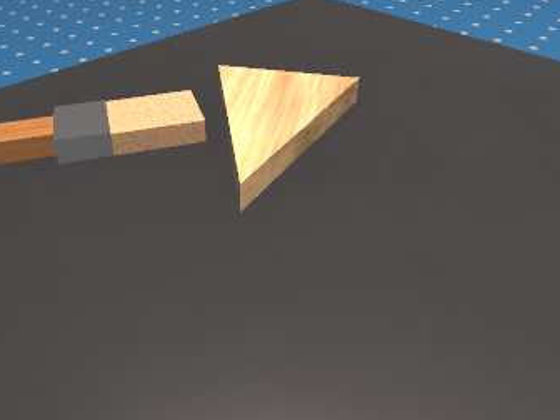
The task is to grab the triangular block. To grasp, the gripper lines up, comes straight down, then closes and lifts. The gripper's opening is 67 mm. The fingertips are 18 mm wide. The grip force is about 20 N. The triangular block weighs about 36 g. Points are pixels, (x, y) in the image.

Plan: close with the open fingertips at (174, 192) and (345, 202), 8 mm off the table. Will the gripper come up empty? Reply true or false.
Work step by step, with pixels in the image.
Way in: clear.
The fingers overlap it by 6 mm from their tips.
Width at the pads: 5 mm
Once gripped, the pads press on it about 20° from head-on.
Weight: about 36 g
Center of mass: (273, 113), 66 mm horizontally from the middle of where it's gripped
The pads can hold that.
Answer: false
